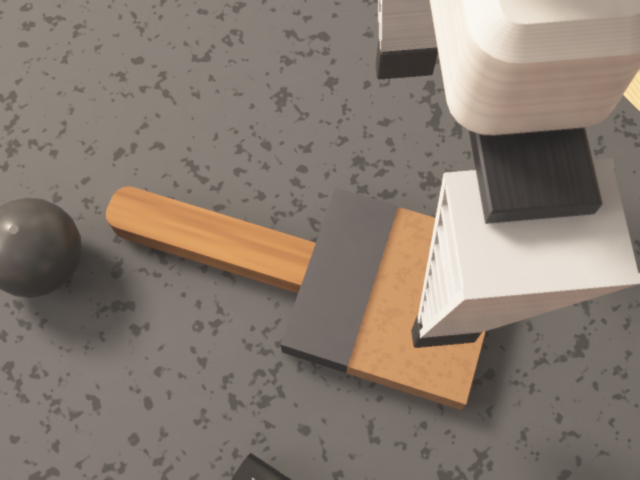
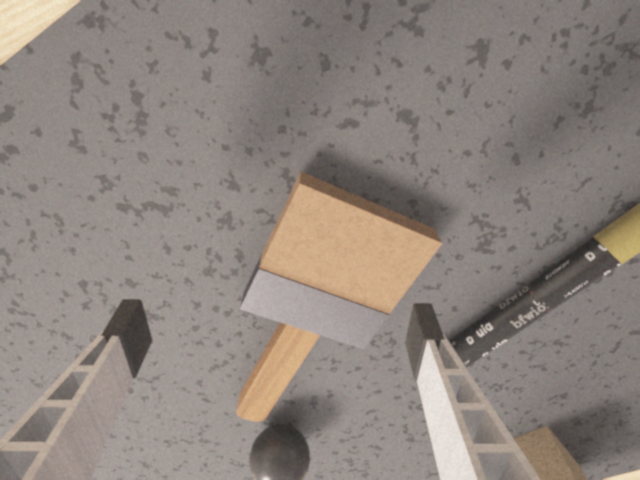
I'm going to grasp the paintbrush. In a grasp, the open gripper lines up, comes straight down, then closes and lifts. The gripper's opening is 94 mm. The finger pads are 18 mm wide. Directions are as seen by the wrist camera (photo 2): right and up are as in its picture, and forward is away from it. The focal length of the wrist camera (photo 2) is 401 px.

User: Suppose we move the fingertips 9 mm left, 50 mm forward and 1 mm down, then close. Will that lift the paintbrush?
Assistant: No

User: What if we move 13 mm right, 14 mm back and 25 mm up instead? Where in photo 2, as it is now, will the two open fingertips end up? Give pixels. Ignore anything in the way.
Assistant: (169, 252) and (456, 257)

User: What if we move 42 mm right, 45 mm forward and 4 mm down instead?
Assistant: (278, 309) and (475, 312)

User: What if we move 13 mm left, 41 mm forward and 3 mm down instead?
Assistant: (158, 308) and (360, 310)

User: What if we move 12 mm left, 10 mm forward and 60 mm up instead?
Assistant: (127, 157) and (371, 163)

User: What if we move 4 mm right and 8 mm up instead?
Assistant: (159, 299) and (419, 303)
